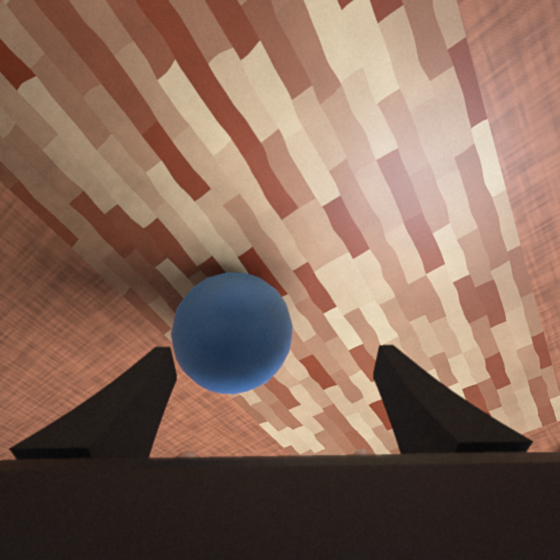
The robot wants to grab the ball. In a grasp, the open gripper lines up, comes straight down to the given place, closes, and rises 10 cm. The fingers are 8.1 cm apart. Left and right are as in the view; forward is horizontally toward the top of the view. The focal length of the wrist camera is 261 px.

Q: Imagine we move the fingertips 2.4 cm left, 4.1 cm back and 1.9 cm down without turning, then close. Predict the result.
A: It slips out as the fingers close.

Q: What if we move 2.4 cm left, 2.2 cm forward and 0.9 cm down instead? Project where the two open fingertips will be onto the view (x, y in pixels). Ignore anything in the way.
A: (110, 303) and (315, 302)

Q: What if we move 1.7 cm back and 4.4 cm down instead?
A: (205, 330) and (345, 330)
